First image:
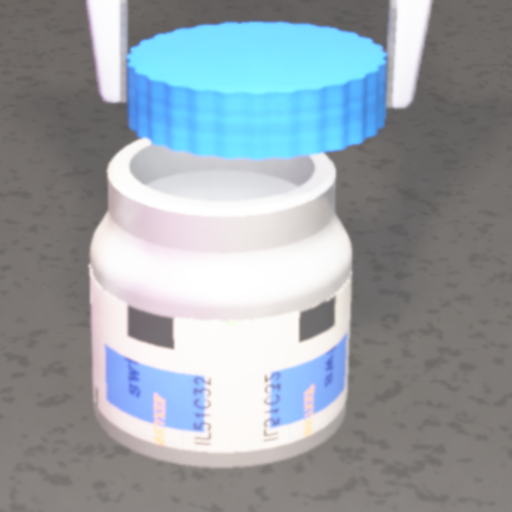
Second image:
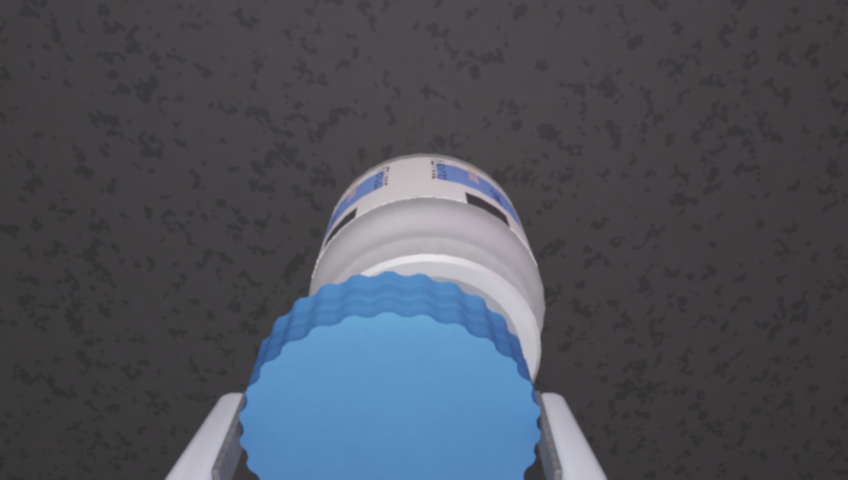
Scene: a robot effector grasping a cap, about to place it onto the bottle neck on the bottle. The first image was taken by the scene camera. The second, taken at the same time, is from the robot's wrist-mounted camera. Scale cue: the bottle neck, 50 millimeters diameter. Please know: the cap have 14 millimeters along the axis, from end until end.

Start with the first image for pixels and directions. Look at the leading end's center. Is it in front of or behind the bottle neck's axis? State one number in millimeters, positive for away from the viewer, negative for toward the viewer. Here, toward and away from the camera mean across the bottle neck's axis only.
-0.2
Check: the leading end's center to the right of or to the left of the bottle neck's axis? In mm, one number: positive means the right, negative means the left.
7.5
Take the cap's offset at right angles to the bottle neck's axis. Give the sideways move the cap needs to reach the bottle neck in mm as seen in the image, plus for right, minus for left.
-7.5 mm
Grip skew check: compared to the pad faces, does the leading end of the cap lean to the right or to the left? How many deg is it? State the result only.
Right, 1.6°
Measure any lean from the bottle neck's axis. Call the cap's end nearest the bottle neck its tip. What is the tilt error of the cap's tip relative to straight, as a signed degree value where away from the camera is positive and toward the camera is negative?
-3.1°
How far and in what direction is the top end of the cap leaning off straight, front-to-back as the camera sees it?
3.1° away from the camera
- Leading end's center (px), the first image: (256, 118)
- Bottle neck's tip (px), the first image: (221, 165)
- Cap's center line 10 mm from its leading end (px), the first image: (256, 73)
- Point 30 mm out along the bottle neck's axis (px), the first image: (222, 33)
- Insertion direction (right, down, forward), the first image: [-0.01, 0.89, 0.46]
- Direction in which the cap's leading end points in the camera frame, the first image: [0.01, 0.91, 0.41]
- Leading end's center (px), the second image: (392, 389)
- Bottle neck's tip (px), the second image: (427, 359)
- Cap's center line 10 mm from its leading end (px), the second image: (391, 424)
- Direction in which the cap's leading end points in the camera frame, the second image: [-0.03, -0.46, 0.89]
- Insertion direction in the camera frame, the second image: [-0.01, -0.41, 0.91]
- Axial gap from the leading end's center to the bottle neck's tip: 11.2 mm
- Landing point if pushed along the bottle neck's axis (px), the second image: (393, 358)
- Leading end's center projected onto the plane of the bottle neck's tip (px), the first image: (255, 166)
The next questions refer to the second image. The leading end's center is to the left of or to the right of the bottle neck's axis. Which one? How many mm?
Left, 7.5 mm
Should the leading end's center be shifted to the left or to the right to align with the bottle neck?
Right
